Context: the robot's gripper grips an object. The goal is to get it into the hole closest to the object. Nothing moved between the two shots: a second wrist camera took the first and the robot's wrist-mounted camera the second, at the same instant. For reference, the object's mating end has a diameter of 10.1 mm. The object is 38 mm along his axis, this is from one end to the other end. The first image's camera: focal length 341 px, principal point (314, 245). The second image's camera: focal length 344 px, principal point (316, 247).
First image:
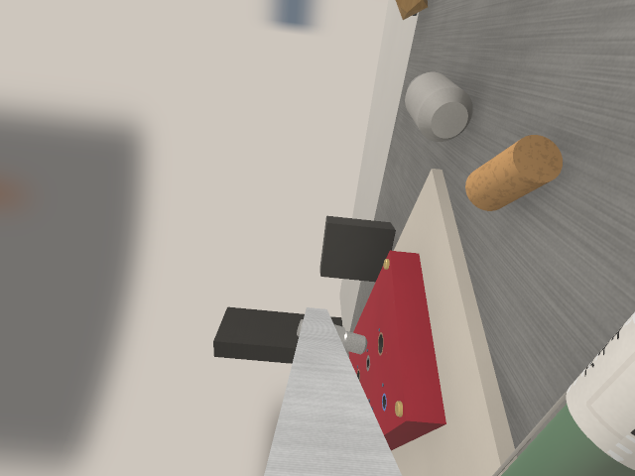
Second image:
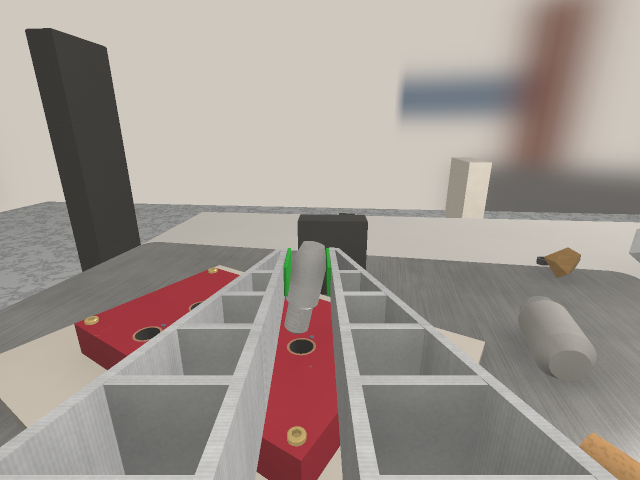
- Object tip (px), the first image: (364, 345)
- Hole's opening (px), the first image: (380, 343)
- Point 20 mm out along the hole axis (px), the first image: (344, 340)
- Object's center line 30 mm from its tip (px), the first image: (313, 331)
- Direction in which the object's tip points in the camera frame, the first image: [0.95, 0.29, 0.10]
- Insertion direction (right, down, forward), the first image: [0.99, 0.10, 0.04]
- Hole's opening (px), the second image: (301, 346)
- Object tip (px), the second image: (295, 329)
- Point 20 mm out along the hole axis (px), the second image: (300, 304)
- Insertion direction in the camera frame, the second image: [0.00, 0.95, 0.32]
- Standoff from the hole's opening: 8 mm
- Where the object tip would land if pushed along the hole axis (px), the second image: (295, 346)
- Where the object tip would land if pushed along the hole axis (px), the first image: (379, 347)
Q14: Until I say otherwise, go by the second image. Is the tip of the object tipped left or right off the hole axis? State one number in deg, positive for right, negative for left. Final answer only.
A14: -12
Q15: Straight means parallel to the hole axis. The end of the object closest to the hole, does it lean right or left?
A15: It leans left.
